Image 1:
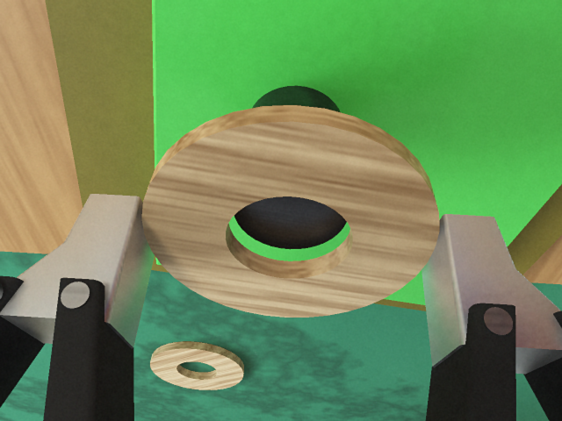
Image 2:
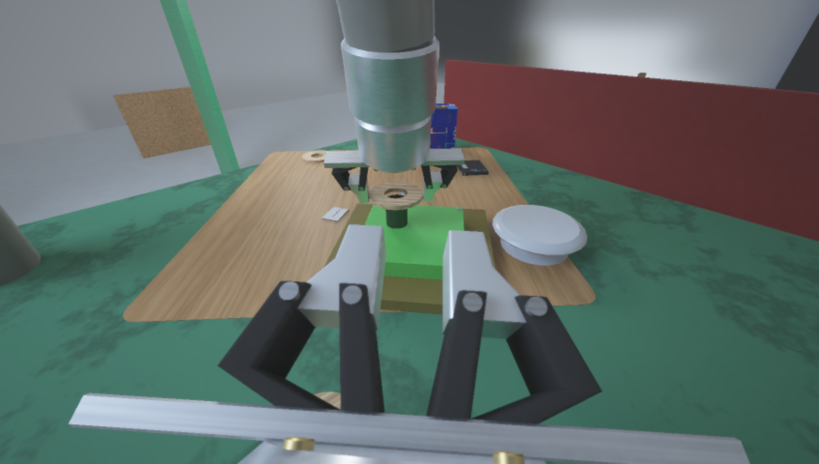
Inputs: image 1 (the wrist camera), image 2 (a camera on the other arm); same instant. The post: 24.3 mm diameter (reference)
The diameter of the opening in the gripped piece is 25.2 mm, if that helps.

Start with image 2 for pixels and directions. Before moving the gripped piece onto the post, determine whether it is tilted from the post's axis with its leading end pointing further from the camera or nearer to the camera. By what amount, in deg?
0°
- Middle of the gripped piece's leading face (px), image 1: (289, 223)
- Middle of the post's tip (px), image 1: (290, 213)
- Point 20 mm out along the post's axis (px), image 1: (286, 293)
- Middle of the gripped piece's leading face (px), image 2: (396, 197)
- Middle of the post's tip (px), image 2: (396, 199)
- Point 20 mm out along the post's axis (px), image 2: (395, 182)
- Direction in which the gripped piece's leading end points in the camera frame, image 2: [0.00, 0.83, 0.55]
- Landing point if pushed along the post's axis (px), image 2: (396, 199)
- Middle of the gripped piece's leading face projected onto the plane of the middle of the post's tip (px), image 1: (290, 212)
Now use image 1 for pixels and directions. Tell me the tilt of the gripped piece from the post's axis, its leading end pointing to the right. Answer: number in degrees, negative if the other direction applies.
0
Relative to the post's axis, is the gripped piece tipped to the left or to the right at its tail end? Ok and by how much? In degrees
0°
